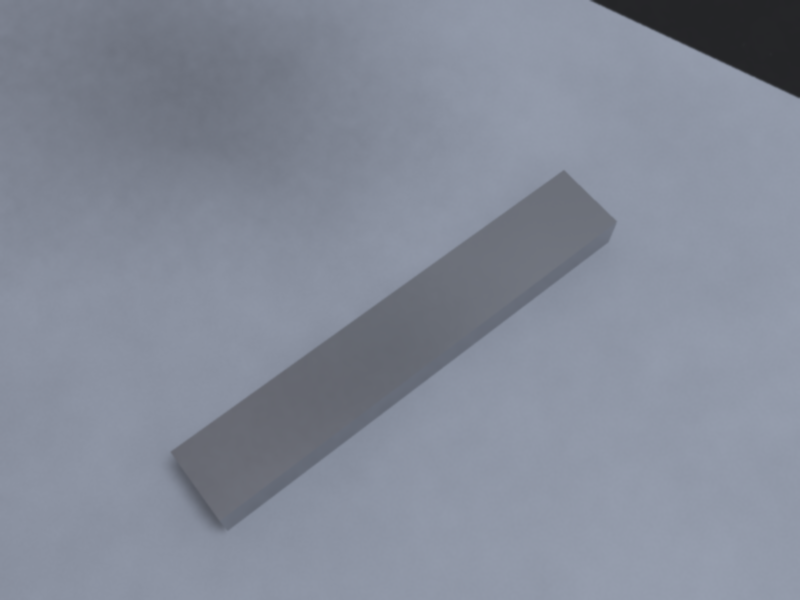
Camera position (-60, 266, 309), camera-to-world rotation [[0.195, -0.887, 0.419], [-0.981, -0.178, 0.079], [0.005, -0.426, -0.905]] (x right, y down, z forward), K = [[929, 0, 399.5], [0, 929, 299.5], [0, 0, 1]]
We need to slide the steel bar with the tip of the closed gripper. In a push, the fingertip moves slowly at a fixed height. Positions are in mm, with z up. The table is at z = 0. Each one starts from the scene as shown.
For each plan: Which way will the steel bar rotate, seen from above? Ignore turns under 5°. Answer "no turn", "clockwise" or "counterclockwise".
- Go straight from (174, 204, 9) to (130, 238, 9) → no turn
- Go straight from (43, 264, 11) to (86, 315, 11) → clockwise
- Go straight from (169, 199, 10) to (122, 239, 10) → no turn
